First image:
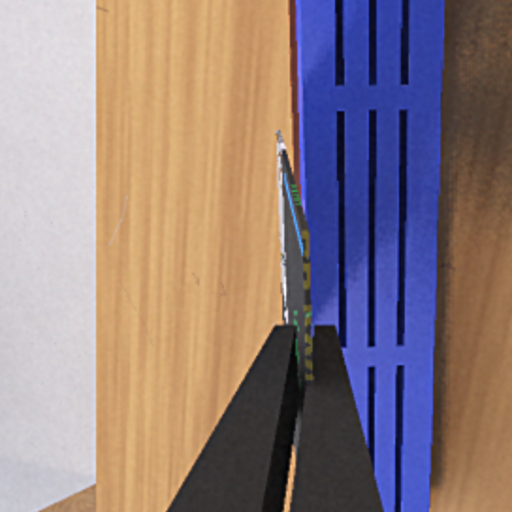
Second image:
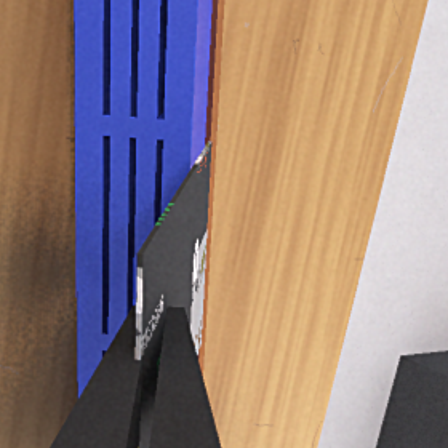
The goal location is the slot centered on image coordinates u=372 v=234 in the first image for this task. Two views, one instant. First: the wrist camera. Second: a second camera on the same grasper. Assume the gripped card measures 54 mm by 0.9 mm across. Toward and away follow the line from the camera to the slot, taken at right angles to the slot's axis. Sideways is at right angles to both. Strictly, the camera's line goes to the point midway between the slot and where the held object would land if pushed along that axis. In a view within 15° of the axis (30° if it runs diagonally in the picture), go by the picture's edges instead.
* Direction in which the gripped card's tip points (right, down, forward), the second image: [0.12, -0.41, 0.91]
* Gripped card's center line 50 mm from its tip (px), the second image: [172, 324]
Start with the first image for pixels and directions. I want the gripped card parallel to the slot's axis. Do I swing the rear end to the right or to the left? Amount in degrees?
Left, 2°
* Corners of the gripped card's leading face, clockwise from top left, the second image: [208, 147], [211, 147], [201, 338], [198, 338]
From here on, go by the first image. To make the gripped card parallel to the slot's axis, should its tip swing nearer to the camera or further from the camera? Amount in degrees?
Nearer, 1°
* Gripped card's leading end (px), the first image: [282, 255]
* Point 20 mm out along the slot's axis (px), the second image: [117, 265]
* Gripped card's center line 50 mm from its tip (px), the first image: [295, 334]
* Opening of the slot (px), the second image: [131, 242]
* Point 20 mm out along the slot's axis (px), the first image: [380, 260]
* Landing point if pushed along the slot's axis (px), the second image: [207, 239]
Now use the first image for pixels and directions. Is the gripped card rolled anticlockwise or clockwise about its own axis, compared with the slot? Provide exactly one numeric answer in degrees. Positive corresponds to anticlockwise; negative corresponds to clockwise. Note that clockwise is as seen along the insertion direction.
0
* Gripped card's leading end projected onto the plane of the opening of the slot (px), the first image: [282, 246]
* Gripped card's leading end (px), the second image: [204, 247]
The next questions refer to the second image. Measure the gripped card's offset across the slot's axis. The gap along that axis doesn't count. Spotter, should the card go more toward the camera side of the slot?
No
